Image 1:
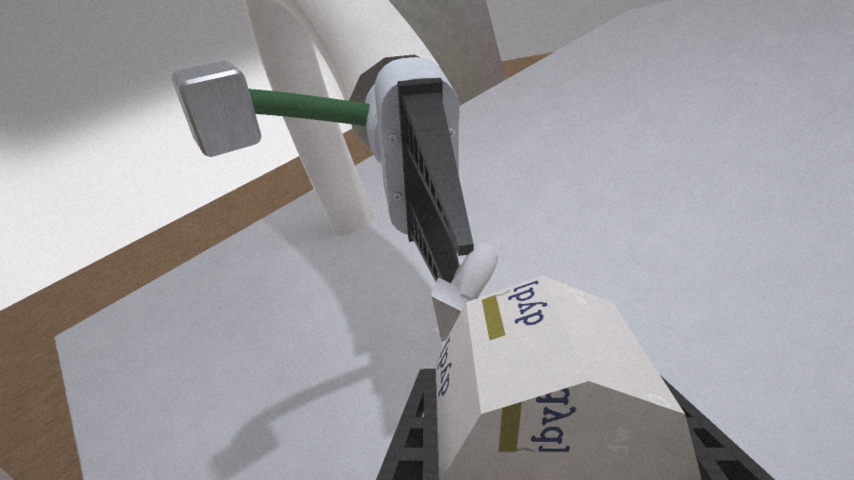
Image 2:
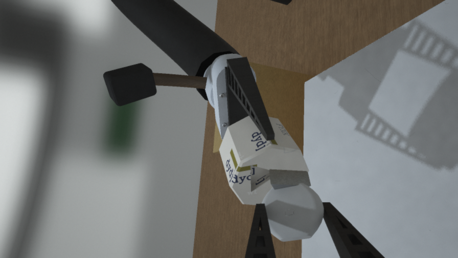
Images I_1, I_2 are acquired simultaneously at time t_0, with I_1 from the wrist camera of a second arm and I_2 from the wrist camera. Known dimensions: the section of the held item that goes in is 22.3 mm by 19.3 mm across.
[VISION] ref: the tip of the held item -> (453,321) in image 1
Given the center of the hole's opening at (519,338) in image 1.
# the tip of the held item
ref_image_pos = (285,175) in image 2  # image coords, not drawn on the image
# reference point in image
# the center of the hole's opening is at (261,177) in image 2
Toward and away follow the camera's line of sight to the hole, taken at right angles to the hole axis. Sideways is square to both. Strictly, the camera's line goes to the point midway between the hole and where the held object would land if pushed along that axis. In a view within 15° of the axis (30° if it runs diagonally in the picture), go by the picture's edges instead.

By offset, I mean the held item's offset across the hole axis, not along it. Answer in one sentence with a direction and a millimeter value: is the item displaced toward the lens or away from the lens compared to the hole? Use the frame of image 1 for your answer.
It is displaced 4 mm away from the lens.
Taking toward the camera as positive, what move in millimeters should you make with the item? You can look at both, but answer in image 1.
4 mm
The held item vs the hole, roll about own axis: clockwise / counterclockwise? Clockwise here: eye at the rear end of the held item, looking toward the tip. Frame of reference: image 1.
counterclockwise
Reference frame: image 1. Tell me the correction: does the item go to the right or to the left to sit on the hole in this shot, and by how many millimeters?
To the right, 19 millimeters
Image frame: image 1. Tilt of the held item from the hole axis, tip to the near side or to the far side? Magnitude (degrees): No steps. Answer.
8° to the far side
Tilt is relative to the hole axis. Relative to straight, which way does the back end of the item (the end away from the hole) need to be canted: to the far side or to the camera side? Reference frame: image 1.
Far side
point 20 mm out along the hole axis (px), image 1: (509,301)
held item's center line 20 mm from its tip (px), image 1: (468,283)
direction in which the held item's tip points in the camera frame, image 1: [-0.30, 0.57, -0.76]
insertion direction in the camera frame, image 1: [0.00, 0.42, -0.91]
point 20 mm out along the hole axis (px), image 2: (271,199)
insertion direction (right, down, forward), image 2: [-0.20, -0.52, 0.83]
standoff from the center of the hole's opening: 2.0 cm
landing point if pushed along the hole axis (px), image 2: (273,154)
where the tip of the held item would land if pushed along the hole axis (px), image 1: (457,360)
